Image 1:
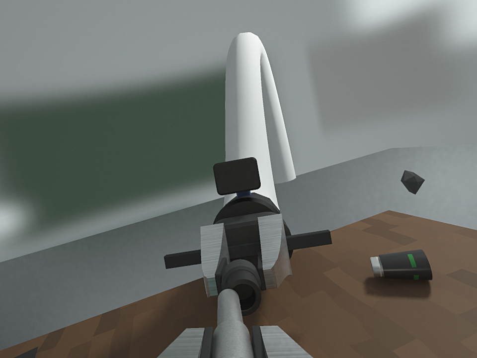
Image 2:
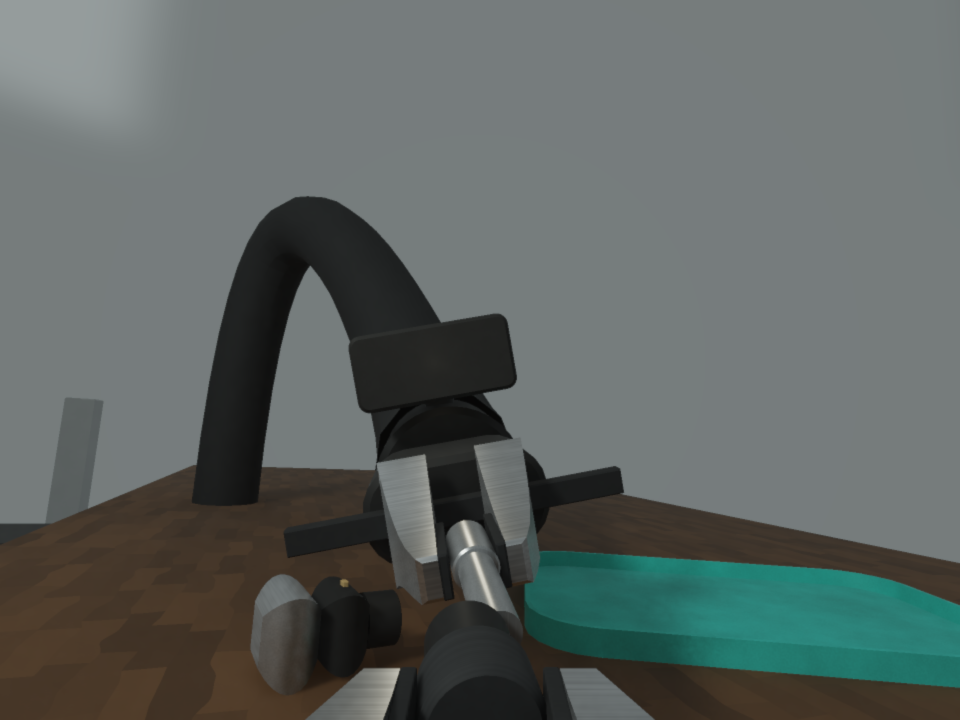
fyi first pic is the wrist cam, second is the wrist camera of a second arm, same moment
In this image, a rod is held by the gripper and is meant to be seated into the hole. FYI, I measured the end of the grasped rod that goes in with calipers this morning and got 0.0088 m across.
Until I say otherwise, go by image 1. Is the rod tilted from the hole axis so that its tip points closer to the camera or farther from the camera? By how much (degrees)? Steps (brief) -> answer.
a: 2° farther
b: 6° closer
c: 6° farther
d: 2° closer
If it were straight, the rod would be seen about 24° from end-on
It's seen about 22° from end-on
Its tail end leans 24 - 22 = 2° closer to the camera, so its tip points farther from the camera
So: a

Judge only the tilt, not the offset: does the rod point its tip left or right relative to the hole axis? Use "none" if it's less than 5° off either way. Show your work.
Tip at (228, 299)
30 mm back along its center line: (231, 340)
If it were straight, that would be at (229, 343)
The difference has a component of 2.7 px right
At about 3.33 px/mm, that's 2.7 / 3.33 = 0.8 mm
Its tail end leans asin(0.8 / 30) = 2° that way, so its tip points left
So: none

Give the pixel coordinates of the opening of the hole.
(242, 297)

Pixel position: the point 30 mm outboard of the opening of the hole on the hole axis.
(248, 340)

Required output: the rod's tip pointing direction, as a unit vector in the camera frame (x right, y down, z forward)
[-0.07, 0.04, 1.00]

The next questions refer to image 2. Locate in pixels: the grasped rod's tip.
(499, 634)

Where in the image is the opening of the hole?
(467, 643)

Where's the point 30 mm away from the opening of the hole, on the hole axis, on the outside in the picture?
(454, 577)

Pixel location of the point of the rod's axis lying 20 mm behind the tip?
(482, 586)

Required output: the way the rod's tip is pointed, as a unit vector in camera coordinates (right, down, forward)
[0.15, 0.03, -0.99]

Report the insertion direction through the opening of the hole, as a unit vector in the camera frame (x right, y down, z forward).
[0.12, 0.00, -0.99]

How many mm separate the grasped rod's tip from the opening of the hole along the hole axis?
1.0 mm

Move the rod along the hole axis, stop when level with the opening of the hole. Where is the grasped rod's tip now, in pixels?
(500, 637)

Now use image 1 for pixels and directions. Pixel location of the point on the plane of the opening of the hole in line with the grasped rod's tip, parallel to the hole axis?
(228, 298)
